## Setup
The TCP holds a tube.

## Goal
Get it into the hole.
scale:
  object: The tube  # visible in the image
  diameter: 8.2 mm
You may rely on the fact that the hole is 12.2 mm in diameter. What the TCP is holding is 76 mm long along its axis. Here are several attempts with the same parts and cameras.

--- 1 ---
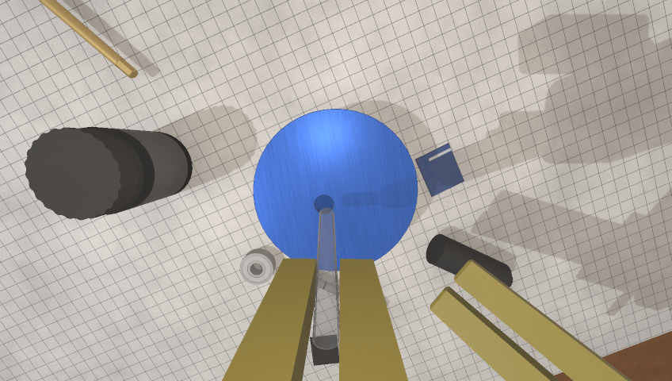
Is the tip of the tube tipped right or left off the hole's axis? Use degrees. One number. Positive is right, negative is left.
0
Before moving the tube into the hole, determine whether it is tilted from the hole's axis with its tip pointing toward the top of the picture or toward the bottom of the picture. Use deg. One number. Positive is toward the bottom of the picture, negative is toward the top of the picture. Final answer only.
-13
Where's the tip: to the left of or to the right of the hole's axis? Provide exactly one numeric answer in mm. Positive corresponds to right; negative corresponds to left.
1.8
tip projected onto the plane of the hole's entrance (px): (327, 207)

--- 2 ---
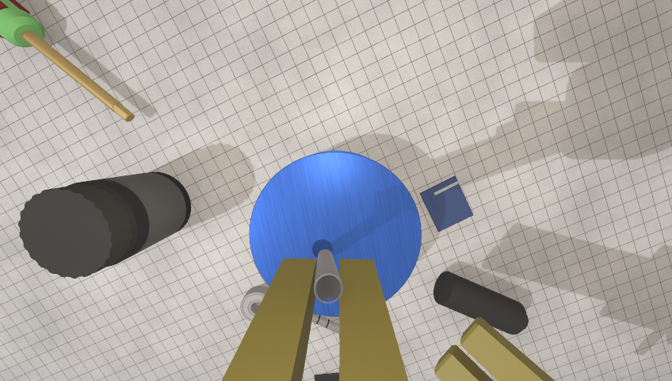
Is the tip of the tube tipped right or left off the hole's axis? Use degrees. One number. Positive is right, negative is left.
-1
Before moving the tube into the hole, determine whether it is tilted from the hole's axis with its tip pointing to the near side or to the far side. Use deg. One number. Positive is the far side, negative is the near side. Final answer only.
18
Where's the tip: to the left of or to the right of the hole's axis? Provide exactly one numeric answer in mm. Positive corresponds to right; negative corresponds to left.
2.0
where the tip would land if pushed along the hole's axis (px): (325, 251)

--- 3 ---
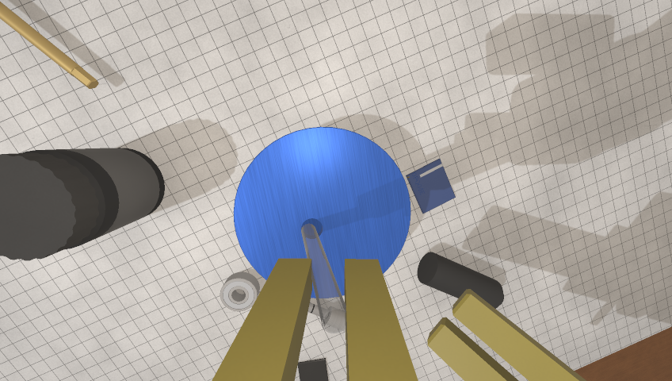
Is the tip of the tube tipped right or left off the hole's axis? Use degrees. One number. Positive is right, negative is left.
-7
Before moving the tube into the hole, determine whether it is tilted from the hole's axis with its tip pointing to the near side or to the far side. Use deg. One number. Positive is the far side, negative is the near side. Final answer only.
0
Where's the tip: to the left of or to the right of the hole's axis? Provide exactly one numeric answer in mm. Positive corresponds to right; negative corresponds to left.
-1.9
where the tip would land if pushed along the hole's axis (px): (308, 229)

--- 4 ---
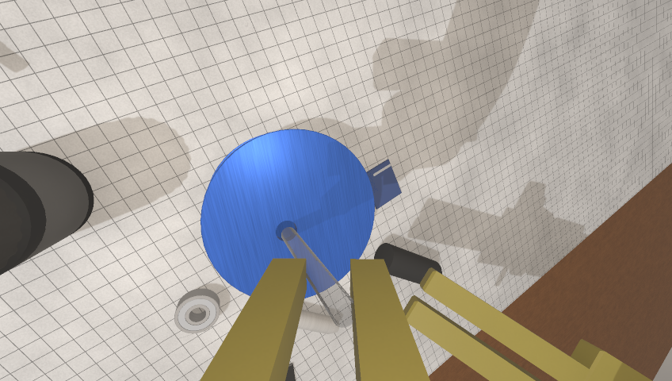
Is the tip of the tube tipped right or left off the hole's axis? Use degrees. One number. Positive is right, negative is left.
0
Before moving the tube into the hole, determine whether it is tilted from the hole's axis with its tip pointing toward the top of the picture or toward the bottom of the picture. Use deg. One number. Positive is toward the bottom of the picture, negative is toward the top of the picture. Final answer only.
0
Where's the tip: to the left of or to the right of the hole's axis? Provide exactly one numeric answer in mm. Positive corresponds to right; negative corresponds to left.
0.0
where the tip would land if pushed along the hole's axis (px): (286, 231)

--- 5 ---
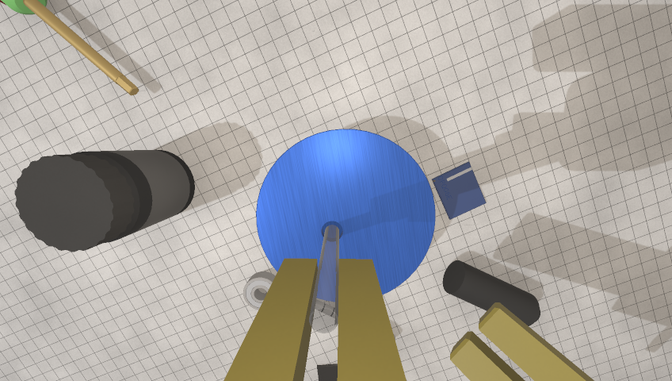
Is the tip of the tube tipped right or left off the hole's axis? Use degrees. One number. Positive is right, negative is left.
0
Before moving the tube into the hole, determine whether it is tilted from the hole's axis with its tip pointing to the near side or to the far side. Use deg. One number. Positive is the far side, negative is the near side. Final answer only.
0
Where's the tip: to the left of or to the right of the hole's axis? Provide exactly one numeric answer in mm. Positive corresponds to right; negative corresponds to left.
0.0
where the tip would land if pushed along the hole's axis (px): (332, 231)

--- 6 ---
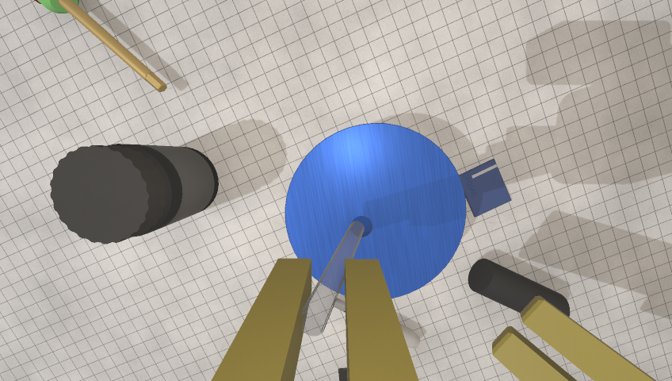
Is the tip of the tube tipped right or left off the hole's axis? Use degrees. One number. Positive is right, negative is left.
14
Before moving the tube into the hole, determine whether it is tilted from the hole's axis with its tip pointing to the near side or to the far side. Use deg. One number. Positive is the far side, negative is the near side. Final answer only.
-2
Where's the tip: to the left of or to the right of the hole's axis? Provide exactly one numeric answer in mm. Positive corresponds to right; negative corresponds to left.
-2.7
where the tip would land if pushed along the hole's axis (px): (356, 227)

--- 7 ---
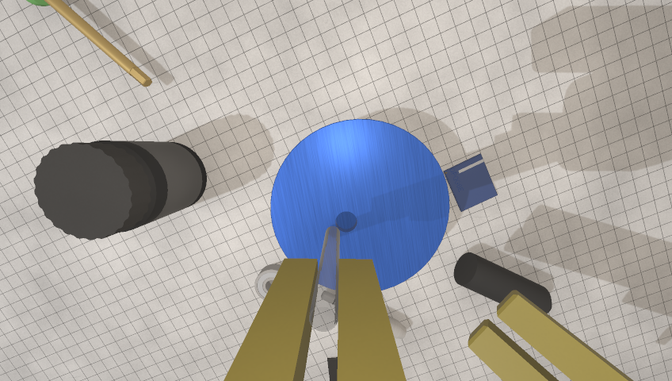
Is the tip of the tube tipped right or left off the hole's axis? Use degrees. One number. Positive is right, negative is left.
0
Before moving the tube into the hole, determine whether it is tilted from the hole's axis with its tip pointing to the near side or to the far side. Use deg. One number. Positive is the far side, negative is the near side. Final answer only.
1
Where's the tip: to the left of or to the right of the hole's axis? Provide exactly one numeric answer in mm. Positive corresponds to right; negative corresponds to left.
-7.6
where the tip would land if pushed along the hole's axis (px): (332, 231)
